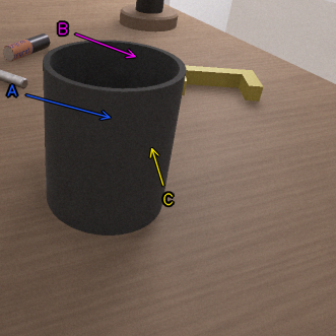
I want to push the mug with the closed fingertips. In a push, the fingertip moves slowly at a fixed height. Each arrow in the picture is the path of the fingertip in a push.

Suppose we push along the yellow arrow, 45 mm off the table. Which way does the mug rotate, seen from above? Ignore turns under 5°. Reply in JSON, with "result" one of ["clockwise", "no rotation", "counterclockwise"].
{"result": "counterclockwise"}
